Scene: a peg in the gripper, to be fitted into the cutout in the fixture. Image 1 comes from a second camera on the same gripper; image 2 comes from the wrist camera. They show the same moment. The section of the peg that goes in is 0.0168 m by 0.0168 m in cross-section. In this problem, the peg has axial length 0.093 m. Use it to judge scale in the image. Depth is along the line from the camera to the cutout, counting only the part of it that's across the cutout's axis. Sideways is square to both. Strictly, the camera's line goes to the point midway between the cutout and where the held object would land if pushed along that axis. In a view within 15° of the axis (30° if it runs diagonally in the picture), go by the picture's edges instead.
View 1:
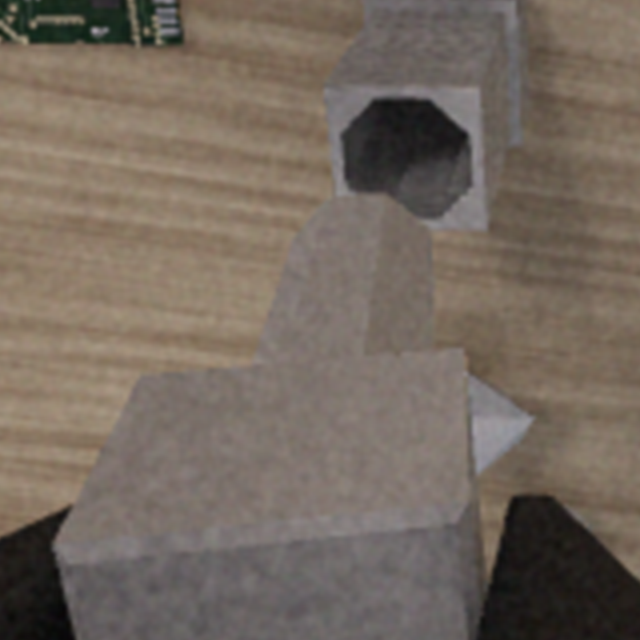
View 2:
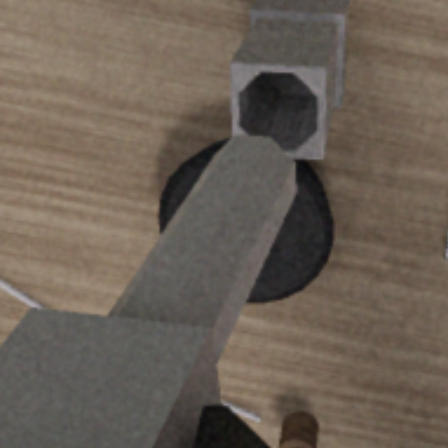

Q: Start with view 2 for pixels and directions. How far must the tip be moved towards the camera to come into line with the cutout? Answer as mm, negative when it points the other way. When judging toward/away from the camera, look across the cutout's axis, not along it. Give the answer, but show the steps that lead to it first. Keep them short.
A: View 2: tip at (257, 171), cutout at (278, 113)
View 1: tip at (366, 255), cutout at (407, 161)
Let g be the gap along the axis, d the offset away from view 2's camera, and s the offset to the right in view 2
s ≈ 0.1 mm
In view 2 it looks 12.4 mm out along the axis: 0.34 g + 0.94 d = 12.4
In view 1 it looks 13.3 mm out along the axis: 0.38 g - 0.92 d + 0.09 s = 13.3
Solving: g = 35.7 mm, d = 0.3 mm
Answer: 0.3
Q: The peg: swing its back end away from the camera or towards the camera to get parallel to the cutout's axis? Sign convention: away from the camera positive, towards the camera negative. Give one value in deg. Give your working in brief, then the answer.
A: If it were straight, the peg would be seen about 24° from end-on
It's seen about 32° from end-on
Its back end leans 32 - 24 = 8° away from the camera, so its tip points towards the camera
Answer: -8
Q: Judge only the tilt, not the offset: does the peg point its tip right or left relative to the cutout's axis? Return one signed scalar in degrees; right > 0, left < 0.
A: 5
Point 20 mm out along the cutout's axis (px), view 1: (386, 210)
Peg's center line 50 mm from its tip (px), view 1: (338, 420)
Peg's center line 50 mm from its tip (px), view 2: (173, 320)
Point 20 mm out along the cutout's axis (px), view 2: (267, 142)
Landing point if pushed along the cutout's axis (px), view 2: (278, 113)
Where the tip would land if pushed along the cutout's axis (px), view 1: (406, 159)
